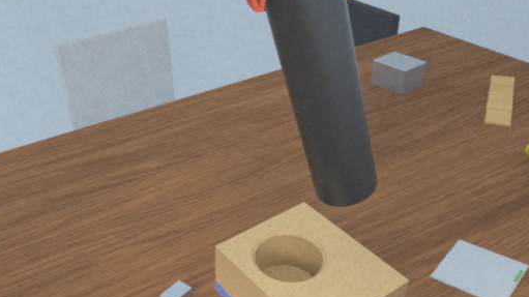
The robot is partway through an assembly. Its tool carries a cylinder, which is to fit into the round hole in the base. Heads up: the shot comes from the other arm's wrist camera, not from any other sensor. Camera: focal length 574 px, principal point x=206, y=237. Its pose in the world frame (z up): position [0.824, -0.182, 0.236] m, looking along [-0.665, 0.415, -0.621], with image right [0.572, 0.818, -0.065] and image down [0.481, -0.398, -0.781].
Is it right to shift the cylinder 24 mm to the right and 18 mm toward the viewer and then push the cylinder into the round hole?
No. That move goes the wrong way. Swing the cylinder's tail end 17° to the right and 7° away from the viewer, pivoting on its leading end. Move the cylinder 24 mm to the left and 18 mm toward the viewer. Then slide it straight in.

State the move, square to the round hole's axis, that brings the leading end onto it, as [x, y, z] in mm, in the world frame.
[-5.9, -29.5, 0.5]

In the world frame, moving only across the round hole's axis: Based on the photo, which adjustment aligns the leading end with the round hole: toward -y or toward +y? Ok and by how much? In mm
-y, 29 mm

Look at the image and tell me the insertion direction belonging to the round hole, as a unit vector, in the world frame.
[-0.08, 0.00, -1.00]

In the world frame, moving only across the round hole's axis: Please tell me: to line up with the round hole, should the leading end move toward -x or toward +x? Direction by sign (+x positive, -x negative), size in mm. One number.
-6

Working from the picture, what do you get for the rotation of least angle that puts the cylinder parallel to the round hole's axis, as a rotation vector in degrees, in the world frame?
[-16, 8, 1]
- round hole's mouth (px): x=288, y=255
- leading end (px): x=345, y=185
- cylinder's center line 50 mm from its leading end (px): x=328, y=105
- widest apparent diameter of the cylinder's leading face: 63 px
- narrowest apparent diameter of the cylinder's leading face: 40 px
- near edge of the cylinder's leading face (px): x=344, y=206
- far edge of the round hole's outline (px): x=293, y=232
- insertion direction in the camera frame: [0.02, 0.74, 0.67]
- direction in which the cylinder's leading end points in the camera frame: [0.33, 0.67, 0.67]
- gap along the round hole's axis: 38 mm
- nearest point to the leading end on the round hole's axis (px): x=294, y=200
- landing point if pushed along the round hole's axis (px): x=336, y=239
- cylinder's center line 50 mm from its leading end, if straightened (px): x=362, y=97
